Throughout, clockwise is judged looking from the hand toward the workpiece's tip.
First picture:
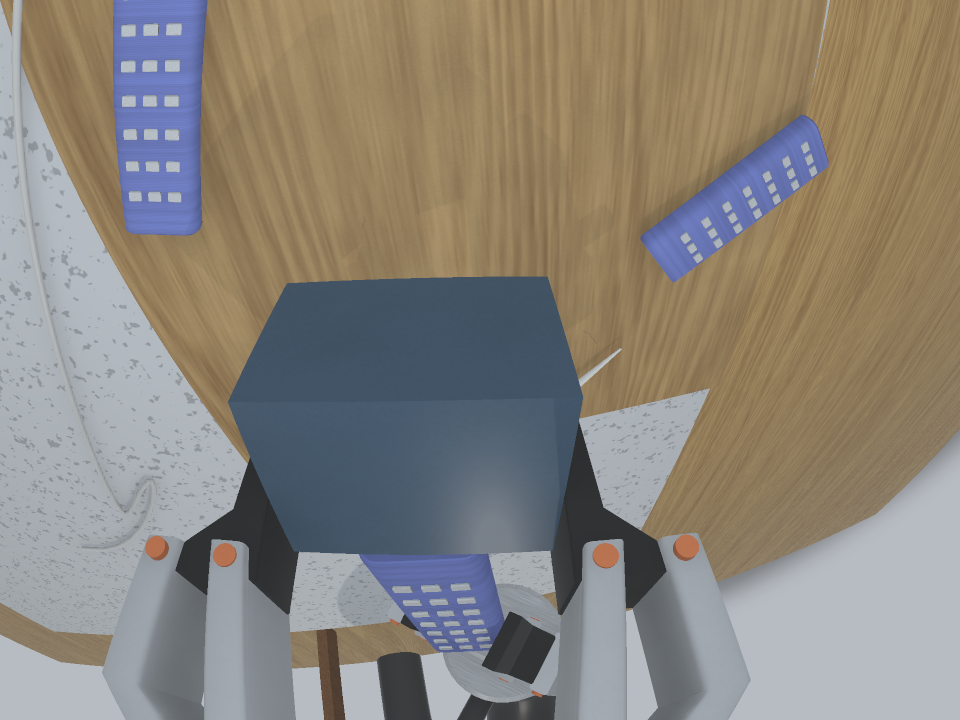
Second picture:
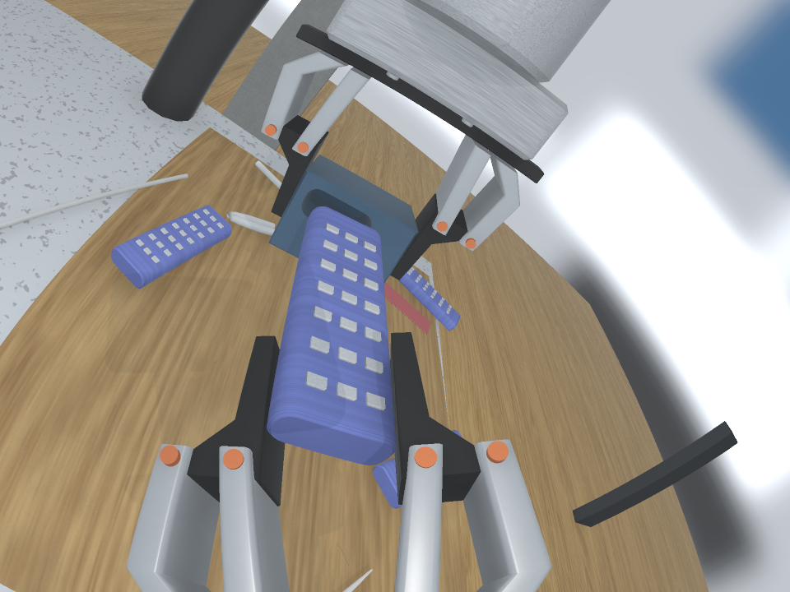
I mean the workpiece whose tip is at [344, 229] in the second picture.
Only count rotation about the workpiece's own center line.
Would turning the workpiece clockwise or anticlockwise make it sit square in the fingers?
anticlockwise
